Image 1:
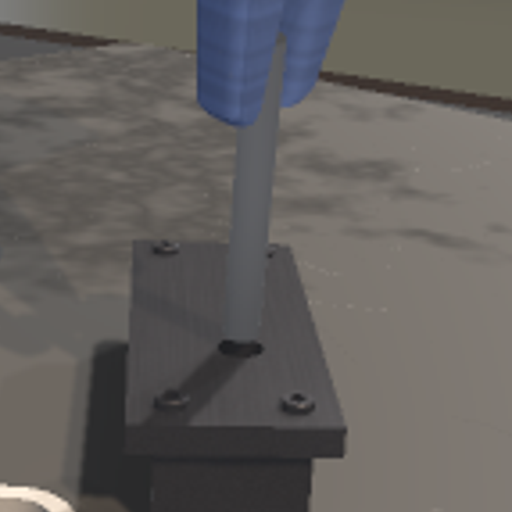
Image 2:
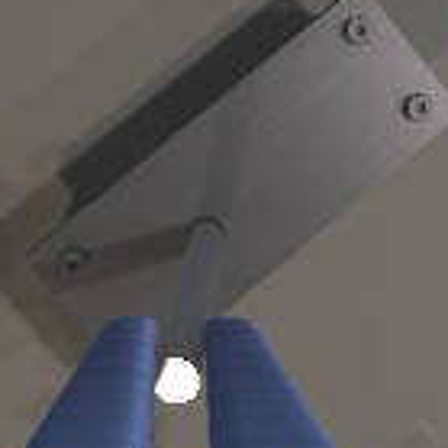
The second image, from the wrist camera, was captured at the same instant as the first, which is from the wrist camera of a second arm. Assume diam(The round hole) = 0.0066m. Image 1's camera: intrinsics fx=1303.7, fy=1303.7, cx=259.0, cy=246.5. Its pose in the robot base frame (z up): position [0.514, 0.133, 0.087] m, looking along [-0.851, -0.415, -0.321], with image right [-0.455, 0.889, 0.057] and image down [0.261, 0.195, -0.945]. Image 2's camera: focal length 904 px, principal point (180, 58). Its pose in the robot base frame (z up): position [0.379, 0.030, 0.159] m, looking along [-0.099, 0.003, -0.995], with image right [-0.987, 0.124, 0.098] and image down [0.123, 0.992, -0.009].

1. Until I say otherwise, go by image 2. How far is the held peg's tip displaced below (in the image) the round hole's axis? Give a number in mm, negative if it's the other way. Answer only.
-0.1
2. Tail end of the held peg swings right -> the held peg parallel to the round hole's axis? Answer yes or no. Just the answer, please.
Yes
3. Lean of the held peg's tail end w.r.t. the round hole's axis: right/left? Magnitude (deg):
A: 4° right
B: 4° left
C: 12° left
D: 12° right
C
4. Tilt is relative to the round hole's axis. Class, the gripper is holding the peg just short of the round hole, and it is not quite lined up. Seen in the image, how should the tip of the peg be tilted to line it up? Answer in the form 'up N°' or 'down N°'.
down 9°
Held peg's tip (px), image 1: (241, 330)
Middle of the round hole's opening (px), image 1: (240, 347)
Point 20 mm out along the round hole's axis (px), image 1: (248, 210)
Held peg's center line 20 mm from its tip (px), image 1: (251, 208)
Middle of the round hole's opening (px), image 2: (204, 236)
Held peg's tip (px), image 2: (207, 238)
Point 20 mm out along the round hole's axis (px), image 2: (223, 263)
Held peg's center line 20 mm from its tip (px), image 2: (195, 290)
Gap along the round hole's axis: 2.5 mm
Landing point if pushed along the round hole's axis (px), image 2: (205, 235)
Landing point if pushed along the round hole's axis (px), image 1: (240, 347)
